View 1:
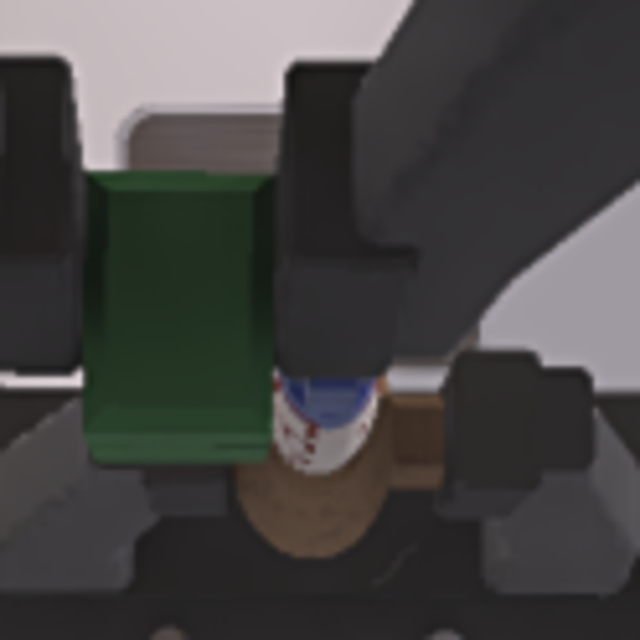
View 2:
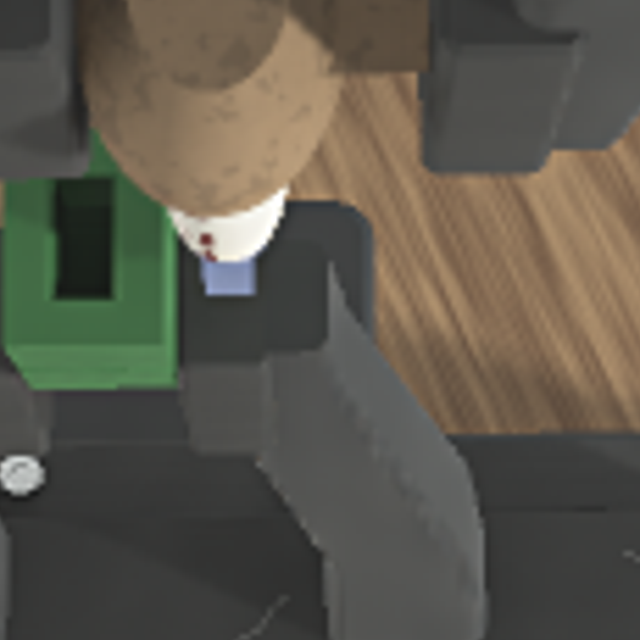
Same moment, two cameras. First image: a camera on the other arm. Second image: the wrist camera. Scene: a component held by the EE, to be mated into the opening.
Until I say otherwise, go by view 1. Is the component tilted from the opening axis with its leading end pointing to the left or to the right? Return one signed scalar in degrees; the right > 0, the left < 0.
-1
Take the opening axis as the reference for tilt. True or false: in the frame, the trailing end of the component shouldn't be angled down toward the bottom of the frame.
True
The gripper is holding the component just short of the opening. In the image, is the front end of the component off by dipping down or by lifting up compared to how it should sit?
up
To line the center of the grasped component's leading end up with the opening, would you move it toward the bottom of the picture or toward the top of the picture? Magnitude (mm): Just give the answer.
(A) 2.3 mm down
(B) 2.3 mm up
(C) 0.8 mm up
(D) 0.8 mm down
D
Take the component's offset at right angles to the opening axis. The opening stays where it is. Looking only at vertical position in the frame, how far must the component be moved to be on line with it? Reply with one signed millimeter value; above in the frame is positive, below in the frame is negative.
-0.8 mm
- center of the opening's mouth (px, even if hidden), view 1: x=181, y=345
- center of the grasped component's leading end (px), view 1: x=334, y=337
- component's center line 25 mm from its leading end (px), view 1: x=323, y=388
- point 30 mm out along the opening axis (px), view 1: x=183, y=389
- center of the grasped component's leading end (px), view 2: x=229, y=242
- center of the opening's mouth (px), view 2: x=83, y=236
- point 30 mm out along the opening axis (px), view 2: x=46, y=147
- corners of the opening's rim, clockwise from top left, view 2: x=53, y=177, x=113, y=176, x=113, y=295, x=53, y=296
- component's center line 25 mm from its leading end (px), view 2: x=222, y=154
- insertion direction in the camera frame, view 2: [-0.03, 0.20, 0.98]
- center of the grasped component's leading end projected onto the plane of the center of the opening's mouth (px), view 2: x=230, y=245
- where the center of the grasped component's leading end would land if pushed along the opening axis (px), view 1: x=335, y=334
